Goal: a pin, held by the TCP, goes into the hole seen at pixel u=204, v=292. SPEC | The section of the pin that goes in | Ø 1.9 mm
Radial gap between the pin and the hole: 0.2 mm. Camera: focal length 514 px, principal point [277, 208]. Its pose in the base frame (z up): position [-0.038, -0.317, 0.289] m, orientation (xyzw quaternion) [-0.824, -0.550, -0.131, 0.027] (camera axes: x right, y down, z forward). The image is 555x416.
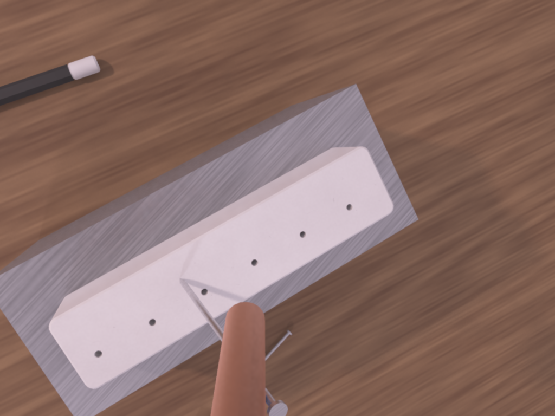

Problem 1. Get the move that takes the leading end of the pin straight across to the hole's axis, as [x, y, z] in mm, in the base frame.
[7.7, 5.5, 0.0]

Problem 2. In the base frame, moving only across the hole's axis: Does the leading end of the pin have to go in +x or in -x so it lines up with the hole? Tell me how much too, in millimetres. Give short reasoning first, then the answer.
Move right ≈ 6.0 mm, along [0.07, 1.00, 0.00]
Move away from the camera ≈ 7.3 mm, along [1.00, -0.07, 0.00]
x: 6.0 × 0.07 + 7.3 × 1.0 = 7.7 mm
Final answer: 7.7 mm +x

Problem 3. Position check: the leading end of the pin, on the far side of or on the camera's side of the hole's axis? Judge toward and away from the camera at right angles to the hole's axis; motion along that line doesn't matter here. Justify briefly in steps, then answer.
Tip at [180, 278], hole at [204, 292]
Gap along the axis ≈ 0.2 mm
Pushed straight in, it lands at [179, 278]
Its miss has a component of 21.4 px towards the camera
Scale that way ≈ 2.95 px/mm
Offset = 21.4 / 2.95 = 7.3 mm
Final answer: Camera's side

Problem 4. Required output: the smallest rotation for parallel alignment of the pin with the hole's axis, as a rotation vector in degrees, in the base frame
[8, -13, 0]

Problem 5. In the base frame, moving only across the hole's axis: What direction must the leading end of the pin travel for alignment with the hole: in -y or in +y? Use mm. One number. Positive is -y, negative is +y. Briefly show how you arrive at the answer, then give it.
Move right ≈ 6.0 mm, along [0.07, 1.00, 0.00]
Move away from the camera ≈ 7.3 mm, along [1.00, -0.07, 0.00]
y: 6.0 × 1.0 + 7.3 × -0.07 = 5.5 mm
Final answer: -5.5

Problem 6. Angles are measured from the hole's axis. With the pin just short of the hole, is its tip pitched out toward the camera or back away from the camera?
Out toward the camera

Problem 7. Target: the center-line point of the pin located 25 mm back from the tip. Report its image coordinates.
[204, 311]

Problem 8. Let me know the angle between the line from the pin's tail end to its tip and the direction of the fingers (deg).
25

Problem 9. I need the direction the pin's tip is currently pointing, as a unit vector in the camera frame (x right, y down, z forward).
[-0.44, -0.25, 0.86]

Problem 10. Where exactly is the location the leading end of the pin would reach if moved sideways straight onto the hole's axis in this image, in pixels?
[204, 292]
